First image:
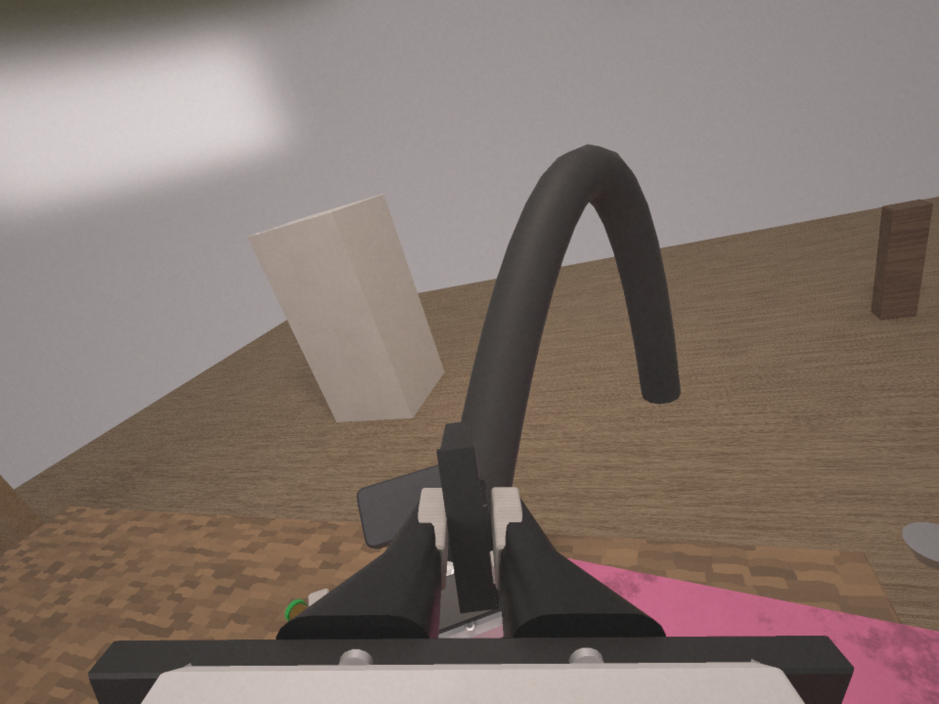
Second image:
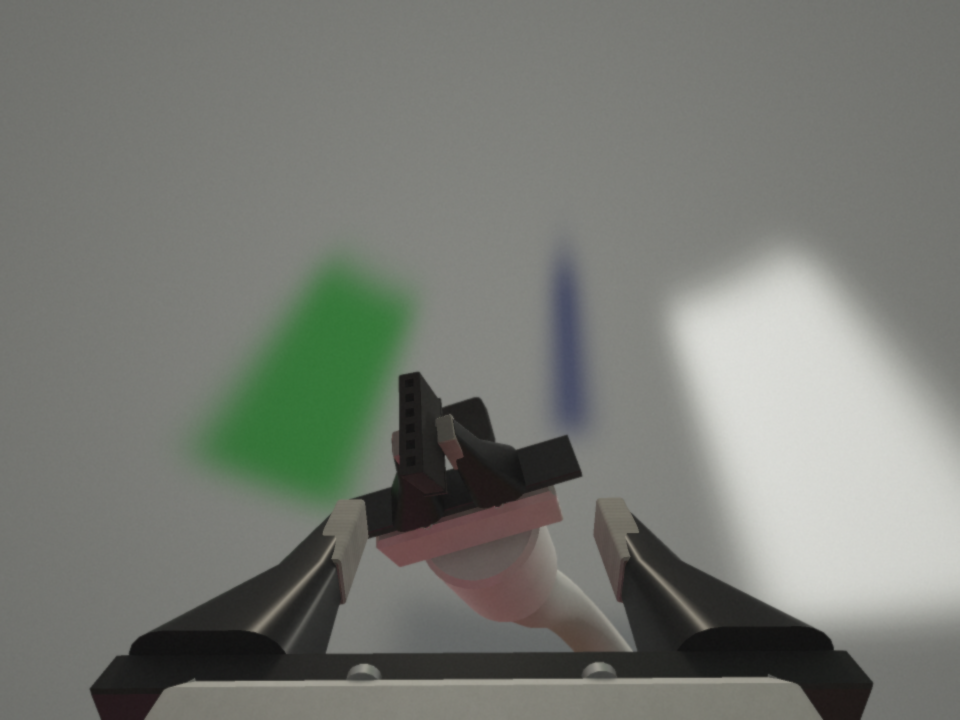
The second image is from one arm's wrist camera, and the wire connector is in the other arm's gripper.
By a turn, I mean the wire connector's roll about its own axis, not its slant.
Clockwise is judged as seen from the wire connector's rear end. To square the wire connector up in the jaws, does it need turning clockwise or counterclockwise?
Clockwise
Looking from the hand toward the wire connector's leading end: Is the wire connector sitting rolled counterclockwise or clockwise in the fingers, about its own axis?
Counterclockwise
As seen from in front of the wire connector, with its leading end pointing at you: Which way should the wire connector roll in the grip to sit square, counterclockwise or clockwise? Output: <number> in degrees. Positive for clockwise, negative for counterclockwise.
-7
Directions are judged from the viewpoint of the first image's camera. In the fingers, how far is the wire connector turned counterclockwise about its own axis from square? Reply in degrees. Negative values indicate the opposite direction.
+7
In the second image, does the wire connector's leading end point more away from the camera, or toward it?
Toward
